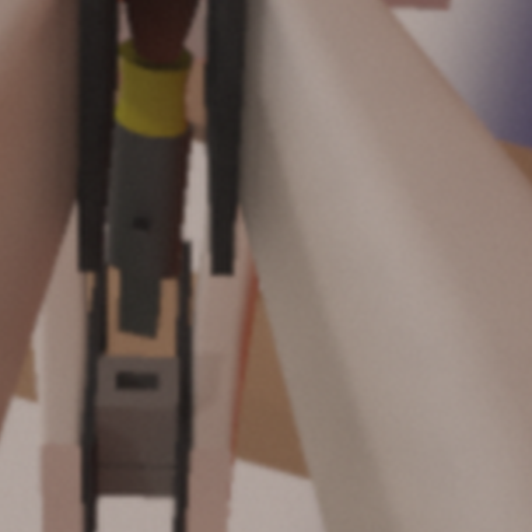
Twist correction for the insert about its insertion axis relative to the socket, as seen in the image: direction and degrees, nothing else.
counterclockwise 11°
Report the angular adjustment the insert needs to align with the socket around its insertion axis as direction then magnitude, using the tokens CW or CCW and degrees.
CCW 11
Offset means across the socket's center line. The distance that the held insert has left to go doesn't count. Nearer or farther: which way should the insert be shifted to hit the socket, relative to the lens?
Farther
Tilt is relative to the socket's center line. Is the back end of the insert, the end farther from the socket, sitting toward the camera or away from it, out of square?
Toward the camera
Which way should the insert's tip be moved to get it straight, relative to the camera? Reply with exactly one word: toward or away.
toward
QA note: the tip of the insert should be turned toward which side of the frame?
Right
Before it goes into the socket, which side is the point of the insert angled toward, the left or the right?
It's angled toward the left.
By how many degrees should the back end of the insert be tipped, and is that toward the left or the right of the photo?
2°, toward the left.
